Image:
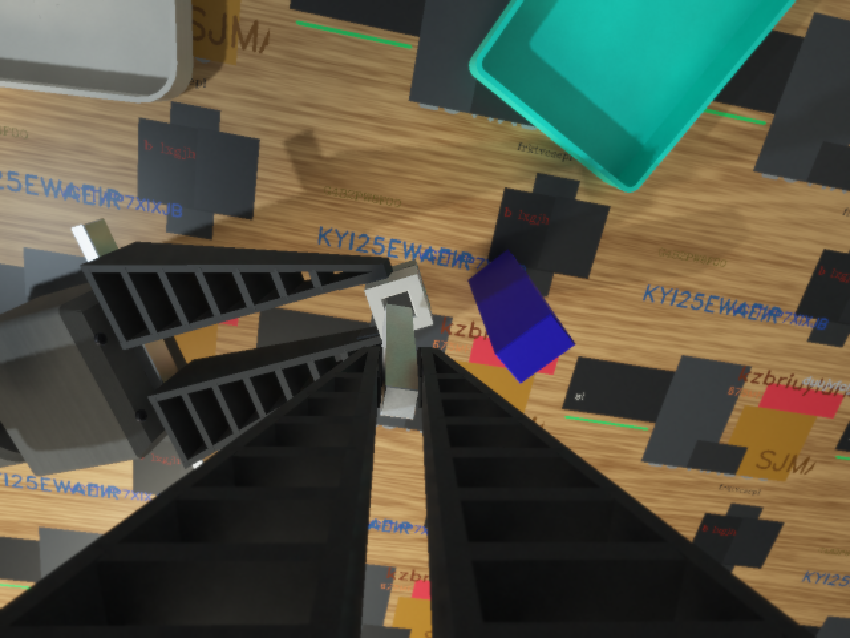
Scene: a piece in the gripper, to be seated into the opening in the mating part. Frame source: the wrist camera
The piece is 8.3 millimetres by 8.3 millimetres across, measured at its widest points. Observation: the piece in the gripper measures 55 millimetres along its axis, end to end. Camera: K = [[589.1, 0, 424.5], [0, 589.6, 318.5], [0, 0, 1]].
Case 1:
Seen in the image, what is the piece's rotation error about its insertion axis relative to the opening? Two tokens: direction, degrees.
clockwise 27.5
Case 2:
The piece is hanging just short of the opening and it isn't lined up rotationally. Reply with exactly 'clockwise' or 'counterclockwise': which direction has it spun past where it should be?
clockwise
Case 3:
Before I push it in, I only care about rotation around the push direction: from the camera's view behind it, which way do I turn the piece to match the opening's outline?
Counterclockwise
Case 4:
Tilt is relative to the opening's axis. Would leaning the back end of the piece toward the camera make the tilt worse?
No
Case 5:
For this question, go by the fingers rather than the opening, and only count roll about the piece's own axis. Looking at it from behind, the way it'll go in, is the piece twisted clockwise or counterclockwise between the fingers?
clockwise
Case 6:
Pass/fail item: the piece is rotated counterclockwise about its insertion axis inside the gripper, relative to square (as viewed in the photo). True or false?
False
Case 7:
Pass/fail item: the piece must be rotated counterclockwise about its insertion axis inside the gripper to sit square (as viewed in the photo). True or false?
True
